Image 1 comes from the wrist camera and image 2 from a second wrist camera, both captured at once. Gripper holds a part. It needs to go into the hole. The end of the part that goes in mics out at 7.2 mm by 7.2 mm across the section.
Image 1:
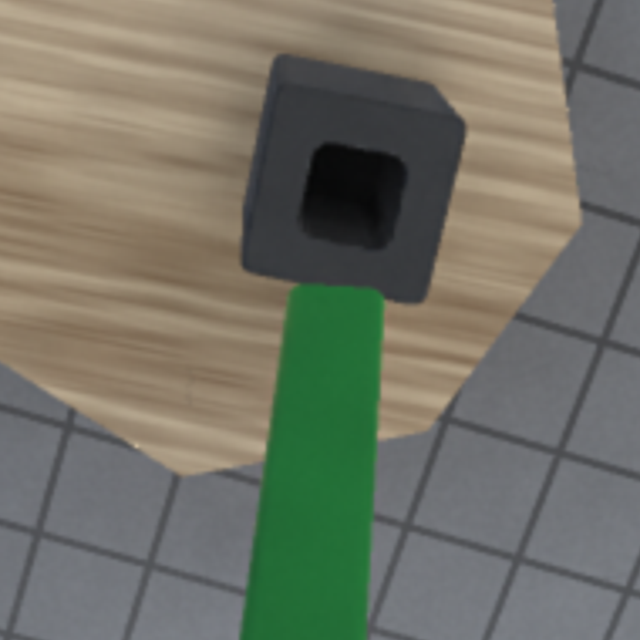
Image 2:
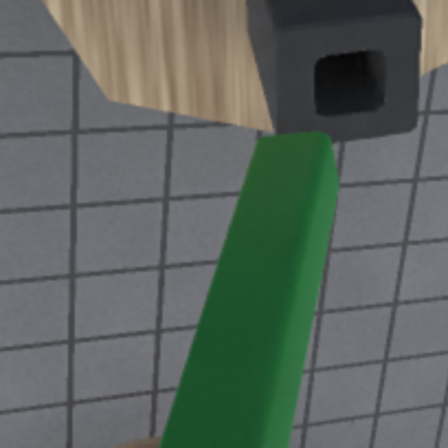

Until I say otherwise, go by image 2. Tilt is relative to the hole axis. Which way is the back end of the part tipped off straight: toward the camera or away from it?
The back end is tipped toward the camera.
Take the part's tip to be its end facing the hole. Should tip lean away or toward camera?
toward
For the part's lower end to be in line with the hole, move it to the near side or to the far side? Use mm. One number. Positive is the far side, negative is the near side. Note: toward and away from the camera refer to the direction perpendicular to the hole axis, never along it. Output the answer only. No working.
2
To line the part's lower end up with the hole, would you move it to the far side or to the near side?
Far side
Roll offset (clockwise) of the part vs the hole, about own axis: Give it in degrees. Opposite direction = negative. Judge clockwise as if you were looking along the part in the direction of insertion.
-10
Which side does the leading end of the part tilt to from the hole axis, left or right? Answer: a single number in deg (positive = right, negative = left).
18
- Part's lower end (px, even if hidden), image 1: (334, 324)
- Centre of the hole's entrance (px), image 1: (352, 197)
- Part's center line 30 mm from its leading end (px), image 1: (309, 586)
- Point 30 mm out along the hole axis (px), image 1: (377, 280)
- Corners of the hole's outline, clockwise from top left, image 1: (315, 139), (411, 158), (389, 253), (294, 235)
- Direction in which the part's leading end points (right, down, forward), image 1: [0.11, -0.62, 0.78]
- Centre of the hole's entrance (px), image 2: (350, 84)
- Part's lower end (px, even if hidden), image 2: (298, 162)
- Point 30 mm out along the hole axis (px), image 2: (426, 283)
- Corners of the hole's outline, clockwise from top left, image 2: (313, 57), (386, 48), (385, 109), (314, 119)
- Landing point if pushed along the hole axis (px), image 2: (278, 91)
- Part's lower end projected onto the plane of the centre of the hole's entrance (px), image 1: (328, 288)
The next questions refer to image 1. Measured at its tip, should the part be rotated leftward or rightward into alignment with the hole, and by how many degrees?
Leftward, 5°
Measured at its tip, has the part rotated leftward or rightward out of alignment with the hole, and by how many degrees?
Rightward, 5°
